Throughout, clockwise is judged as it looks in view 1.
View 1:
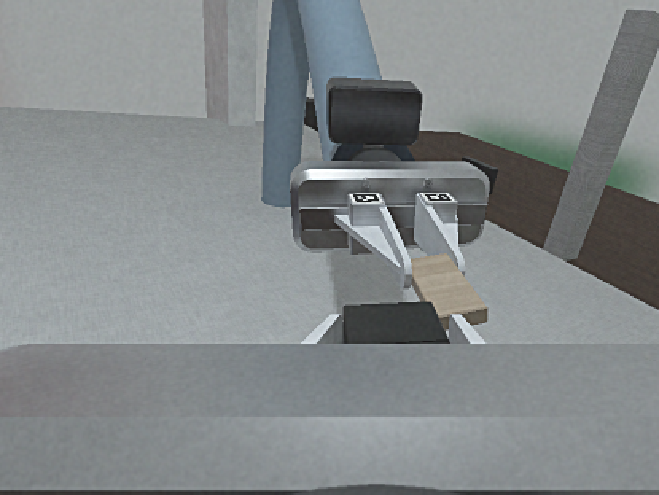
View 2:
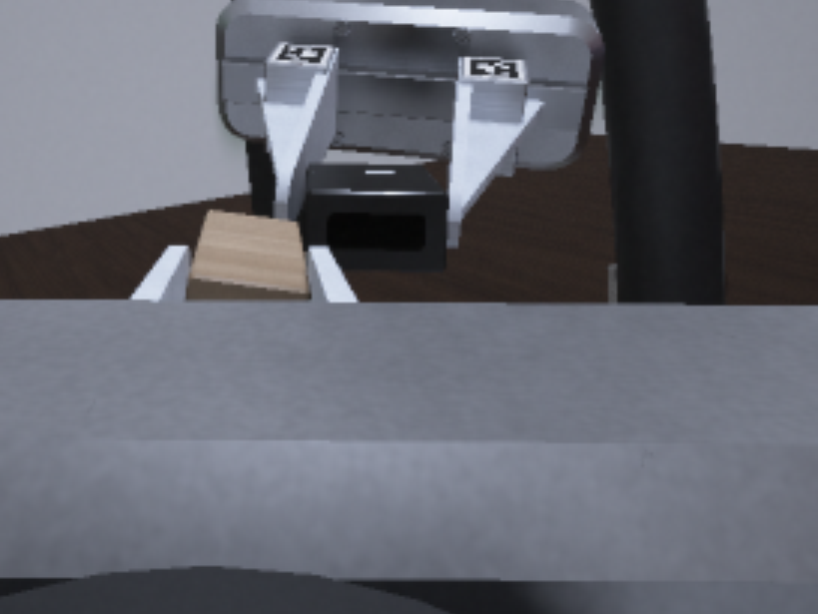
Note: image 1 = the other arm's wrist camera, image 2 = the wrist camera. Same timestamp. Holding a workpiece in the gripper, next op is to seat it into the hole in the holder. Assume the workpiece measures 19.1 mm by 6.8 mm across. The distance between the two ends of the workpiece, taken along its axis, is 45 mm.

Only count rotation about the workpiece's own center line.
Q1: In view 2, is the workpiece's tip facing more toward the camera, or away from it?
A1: Away
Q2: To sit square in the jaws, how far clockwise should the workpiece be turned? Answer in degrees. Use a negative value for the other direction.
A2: 7
